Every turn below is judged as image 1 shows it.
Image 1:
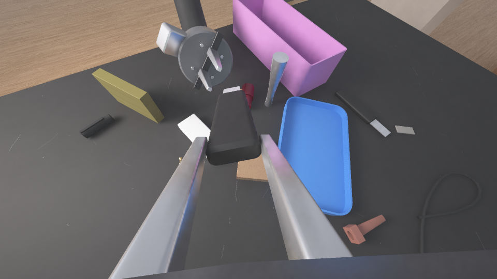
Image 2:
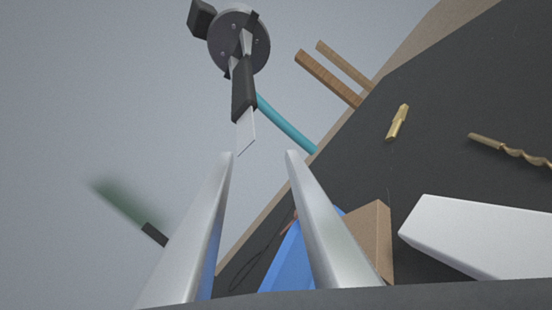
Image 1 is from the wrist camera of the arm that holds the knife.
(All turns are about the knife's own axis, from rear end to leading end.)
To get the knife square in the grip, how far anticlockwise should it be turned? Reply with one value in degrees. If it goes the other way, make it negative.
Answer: -10

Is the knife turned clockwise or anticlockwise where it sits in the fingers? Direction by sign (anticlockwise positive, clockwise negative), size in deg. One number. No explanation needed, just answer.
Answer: 10
